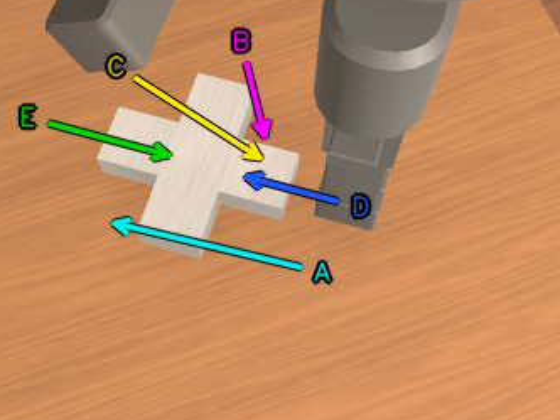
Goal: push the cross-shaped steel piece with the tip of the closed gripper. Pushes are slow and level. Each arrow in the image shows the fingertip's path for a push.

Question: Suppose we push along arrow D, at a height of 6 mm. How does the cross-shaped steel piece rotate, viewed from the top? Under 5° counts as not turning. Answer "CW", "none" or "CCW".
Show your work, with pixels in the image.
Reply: The push goes from [336, 201] to [247, 177].
In the image, it goes mostly left.
The center of mass is at [199, 163].
The push's line passes through the center of mass.
Pushing left, through the center of mass, slides it with almost no turn.
Answer: none
